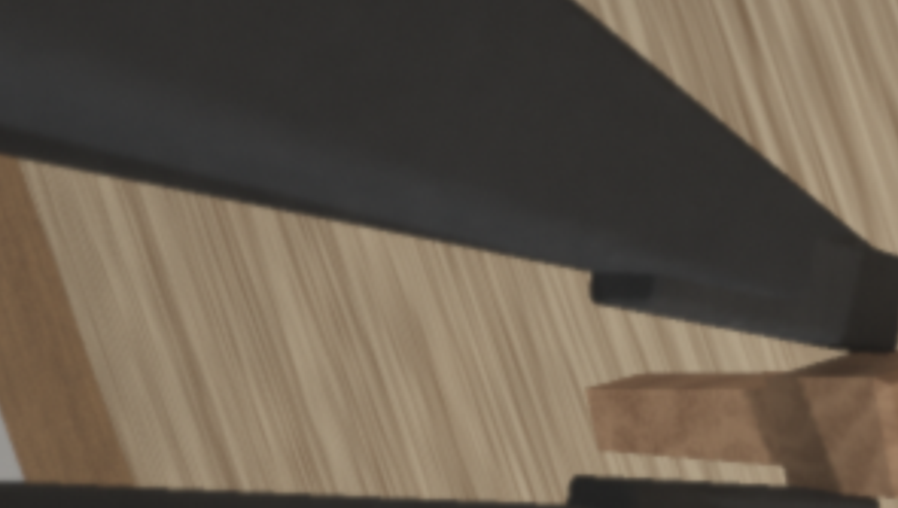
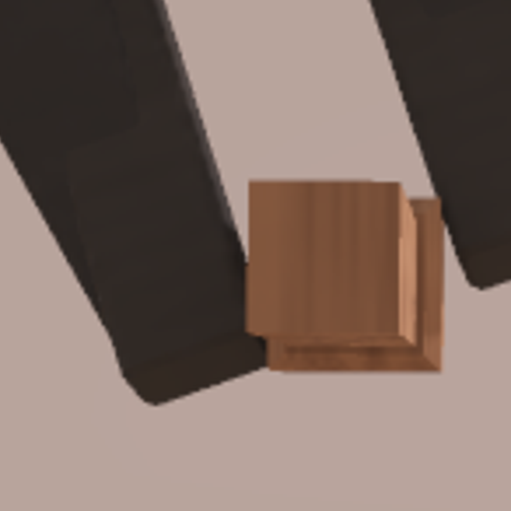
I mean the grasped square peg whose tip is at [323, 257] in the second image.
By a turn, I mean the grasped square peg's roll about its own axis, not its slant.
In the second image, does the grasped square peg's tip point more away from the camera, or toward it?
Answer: Toward

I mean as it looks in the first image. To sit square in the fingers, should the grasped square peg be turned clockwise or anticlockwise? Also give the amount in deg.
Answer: Clockwise, 20°
